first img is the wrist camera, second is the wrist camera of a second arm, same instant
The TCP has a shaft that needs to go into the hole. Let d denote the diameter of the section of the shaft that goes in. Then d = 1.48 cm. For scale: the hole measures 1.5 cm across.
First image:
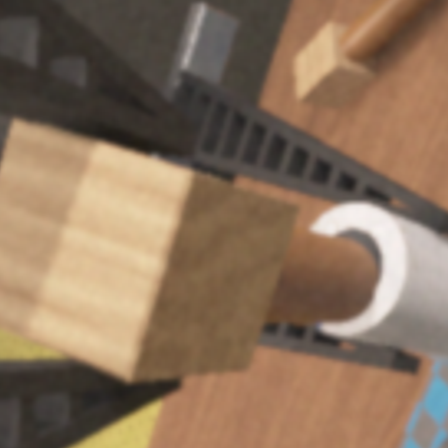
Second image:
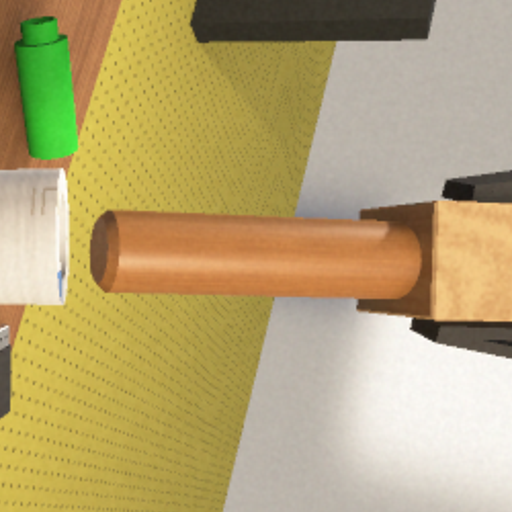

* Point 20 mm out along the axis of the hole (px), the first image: (280, 248)

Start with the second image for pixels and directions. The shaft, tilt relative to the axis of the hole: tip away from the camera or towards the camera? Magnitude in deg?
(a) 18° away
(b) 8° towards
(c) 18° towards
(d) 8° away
c
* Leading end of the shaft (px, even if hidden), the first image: (339, 281)
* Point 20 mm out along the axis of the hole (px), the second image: (181, 235)
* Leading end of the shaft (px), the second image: (98, 250)
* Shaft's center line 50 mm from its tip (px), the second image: (356, 259)
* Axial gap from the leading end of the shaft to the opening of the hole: 5.9 mm

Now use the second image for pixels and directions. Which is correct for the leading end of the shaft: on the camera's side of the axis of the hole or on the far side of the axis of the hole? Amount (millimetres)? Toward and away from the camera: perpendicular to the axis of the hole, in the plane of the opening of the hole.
Far side, 3.3 mm

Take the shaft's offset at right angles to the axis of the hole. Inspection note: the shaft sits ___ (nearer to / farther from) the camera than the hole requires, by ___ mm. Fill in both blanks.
Farther from, 3.3 mm
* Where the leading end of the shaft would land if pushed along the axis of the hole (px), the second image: (65, 250)
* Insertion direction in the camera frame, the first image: [0.64, 0.12, 0.76]
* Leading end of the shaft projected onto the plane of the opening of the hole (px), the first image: (358, 286)
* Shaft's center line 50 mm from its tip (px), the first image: (225, 266)

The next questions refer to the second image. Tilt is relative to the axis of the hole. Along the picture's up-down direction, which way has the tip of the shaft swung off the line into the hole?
Upward
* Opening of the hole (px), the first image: (348, 268)
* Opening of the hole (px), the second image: (63, 236)

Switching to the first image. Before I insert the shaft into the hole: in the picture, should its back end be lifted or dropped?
Lifted

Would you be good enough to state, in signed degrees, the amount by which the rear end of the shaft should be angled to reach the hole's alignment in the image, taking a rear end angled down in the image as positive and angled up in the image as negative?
-2°
